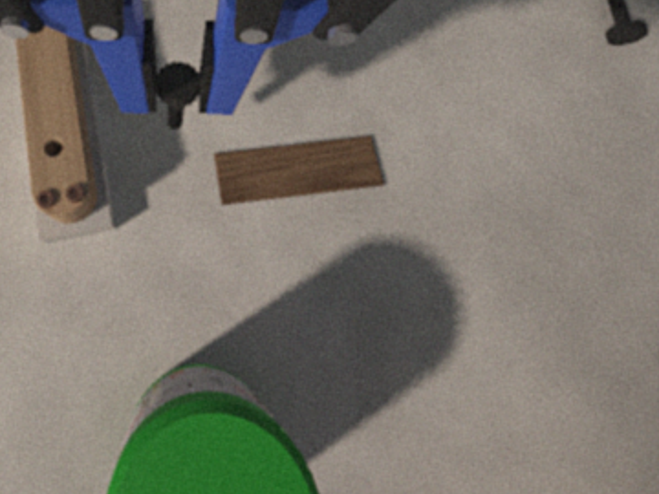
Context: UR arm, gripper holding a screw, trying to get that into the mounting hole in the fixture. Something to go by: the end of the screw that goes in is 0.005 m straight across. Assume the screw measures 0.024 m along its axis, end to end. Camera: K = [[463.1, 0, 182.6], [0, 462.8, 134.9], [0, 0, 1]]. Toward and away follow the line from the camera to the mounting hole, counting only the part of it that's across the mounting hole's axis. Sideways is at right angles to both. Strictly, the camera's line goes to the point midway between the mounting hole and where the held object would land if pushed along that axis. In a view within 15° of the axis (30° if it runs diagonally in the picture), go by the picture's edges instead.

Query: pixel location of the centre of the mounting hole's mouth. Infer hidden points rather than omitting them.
[53, 147]
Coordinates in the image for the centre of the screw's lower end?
[174, 122]
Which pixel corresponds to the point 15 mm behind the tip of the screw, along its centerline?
[177, 98]
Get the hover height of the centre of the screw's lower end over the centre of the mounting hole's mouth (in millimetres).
1.5
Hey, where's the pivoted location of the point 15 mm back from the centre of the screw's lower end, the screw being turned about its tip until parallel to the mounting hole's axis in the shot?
[174, 103]
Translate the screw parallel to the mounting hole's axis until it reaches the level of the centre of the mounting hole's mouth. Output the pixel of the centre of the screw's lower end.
[174, 124]
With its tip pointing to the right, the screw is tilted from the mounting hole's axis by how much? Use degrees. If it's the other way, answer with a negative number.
-5
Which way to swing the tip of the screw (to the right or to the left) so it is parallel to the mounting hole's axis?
right
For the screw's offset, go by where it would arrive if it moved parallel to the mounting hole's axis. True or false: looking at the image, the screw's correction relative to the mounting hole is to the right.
False
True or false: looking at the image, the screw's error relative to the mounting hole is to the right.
True
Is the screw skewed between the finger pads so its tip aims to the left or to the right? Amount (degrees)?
2 degrees left
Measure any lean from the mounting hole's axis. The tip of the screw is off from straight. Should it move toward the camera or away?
away
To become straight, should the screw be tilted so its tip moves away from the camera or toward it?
It should be tilted so its tip moves away from the camera.
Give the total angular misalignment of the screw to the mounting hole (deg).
7
